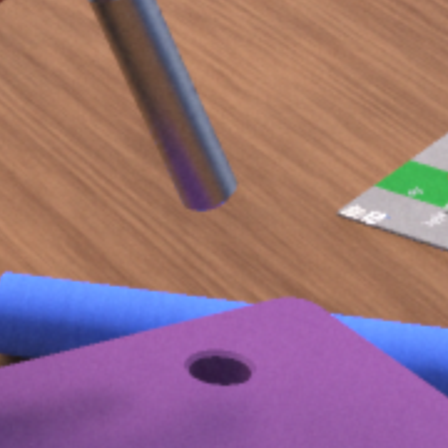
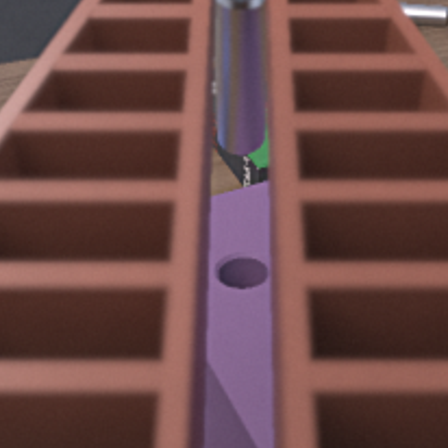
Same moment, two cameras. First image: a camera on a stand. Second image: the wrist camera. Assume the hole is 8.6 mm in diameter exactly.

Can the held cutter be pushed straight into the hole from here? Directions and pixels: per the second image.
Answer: No. Tilt the held cutter's top 26.5° away from the viewer, pivoting on its leading end. Move the held cutter 0.6 mm to the left and 3.5 mm away from the viewer. Then guide it straight in.
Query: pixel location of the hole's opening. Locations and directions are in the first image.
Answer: (220, 367)
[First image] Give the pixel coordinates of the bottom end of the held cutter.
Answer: (211, 196)
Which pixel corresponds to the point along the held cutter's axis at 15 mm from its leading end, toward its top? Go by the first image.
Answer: (169, 105)
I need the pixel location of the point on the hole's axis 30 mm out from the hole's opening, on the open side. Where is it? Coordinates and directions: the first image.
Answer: (238, 168)
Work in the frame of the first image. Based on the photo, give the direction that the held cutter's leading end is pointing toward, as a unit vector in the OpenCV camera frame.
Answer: [0.33, 0.79, 0.51]
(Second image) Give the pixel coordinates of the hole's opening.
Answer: (243, 269)
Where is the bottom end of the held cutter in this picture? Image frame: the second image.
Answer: (241, 137)
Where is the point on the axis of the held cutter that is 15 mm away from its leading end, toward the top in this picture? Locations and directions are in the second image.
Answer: (241, 76)
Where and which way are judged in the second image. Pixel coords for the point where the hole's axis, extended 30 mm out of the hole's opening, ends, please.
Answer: (236, 105)
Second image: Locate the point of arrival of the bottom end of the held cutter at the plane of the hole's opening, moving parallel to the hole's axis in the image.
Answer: (247, 282)
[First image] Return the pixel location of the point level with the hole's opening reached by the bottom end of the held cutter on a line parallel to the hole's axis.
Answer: (196, 370)
